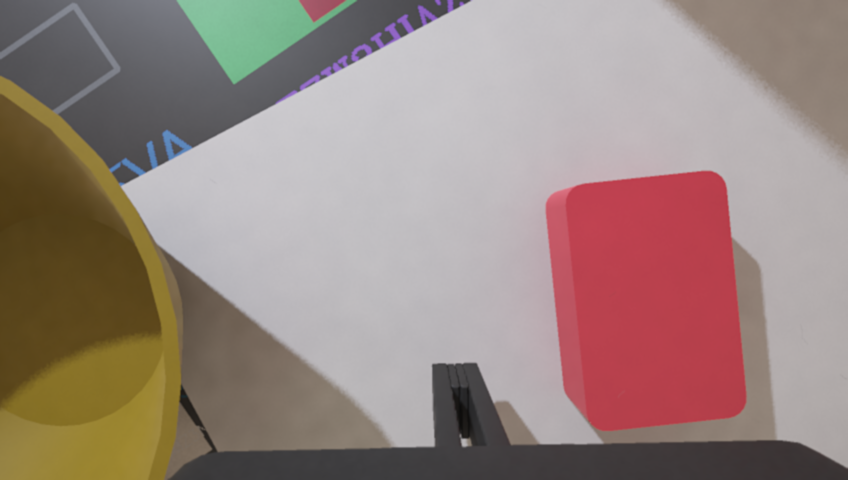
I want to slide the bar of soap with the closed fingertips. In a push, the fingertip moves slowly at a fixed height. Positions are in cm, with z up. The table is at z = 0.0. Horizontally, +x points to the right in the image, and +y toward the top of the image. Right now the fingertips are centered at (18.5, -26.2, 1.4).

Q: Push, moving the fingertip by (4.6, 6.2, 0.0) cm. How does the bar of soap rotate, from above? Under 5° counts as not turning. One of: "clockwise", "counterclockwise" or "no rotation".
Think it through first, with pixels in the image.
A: The push goes from (455, 386) to (592, 203).
In the image, it goes mostly up.
The center of mass is at (638, 296).
The push's line passes left of the center of mass.
Pushing up, left of the center of mass, turns it clockwise.
Answer: clockwise
